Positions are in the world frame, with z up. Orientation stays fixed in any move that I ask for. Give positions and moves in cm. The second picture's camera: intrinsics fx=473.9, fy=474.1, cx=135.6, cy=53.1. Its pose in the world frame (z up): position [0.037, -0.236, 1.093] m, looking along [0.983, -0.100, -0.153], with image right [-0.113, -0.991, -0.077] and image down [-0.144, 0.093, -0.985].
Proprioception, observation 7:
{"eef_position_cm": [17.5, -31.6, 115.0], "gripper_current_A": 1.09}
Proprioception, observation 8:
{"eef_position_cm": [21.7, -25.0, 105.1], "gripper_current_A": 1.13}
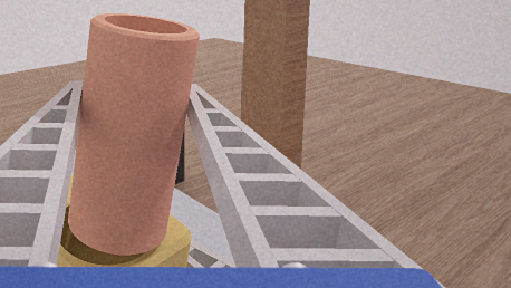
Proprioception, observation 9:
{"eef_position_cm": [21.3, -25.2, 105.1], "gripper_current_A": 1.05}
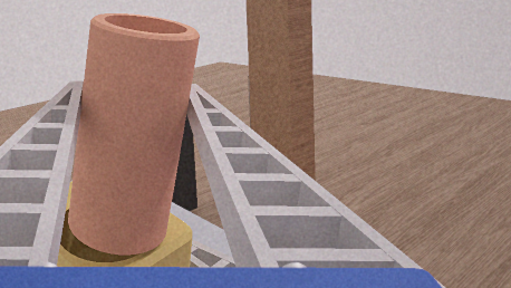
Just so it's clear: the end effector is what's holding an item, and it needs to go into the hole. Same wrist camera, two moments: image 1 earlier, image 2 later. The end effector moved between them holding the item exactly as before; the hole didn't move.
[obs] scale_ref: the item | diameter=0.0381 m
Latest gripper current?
1.05 A
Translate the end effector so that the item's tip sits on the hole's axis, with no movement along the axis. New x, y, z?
[21.3, -24.8, 105.1]
